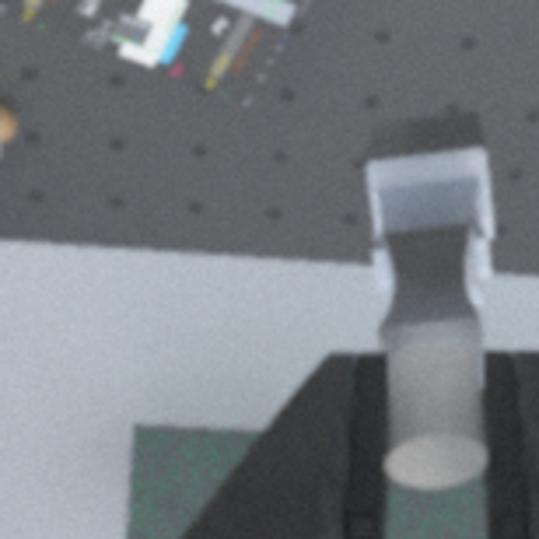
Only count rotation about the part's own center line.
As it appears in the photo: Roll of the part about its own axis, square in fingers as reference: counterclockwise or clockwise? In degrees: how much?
Counterclockwise, 6.4 degrees
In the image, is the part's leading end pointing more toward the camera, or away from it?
Away
